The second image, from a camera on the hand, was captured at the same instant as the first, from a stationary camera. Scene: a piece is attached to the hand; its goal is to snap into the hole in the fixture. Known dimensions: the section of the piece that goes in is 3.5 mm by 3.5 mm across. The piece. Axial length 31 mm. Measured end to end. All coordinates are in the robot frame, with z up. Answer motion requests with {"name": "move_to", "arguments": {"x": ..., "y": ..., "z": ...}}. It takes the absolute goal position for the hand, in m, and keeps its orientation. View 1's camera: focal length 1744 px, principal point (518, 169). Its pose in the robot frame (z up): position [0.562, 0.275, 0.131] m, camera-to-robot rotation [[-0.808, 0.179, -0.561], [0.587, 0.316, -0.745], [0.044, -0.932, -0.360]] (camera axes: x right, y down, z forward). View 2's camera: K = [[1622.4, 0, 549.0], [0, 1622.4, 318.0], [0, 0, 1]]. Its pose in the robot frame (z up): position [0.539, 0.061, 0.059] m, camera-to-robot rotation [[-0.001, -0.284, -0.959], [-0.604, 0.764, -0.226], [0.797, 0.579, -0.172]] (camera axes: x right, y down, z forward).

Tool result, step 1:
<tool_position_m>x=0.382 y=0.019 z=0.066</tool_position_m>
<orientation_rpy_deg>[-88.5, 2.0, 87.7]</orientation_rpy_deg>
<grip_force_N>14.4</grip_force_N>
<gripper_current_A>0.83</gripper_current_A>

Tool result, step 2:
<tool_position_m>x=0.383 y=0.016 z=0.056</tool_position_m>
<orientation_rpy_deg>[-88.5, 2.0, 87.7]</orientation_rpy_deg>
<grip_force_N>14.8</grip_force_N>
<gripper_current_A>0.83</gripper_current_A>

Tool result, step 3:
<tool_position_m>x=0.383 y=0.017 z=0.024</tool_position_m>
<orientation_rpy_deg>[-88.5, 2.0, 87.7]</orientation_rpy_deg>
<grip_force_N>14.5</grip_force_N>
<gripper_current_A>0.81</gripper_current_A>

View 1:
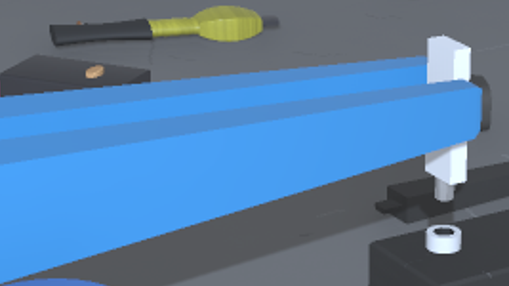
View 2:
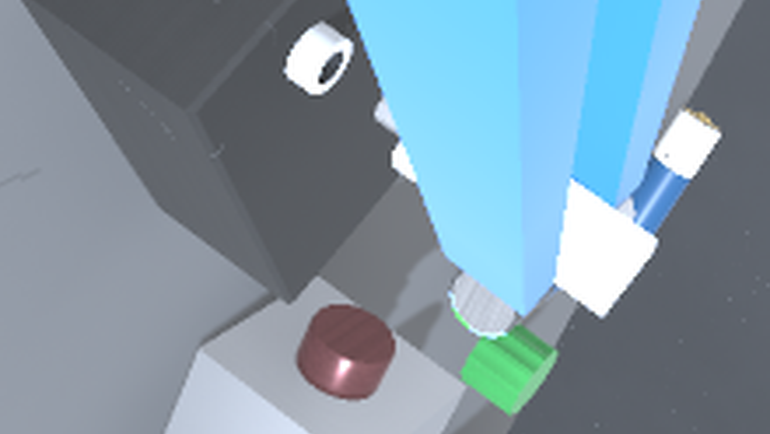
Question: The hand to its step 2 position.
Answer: {"name": "move_to", "arguments": {"x": 0.383, "y": 0.016, "z": 0.056}}

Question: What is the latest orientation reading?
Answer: [-88.5, 2.0, 87.7]
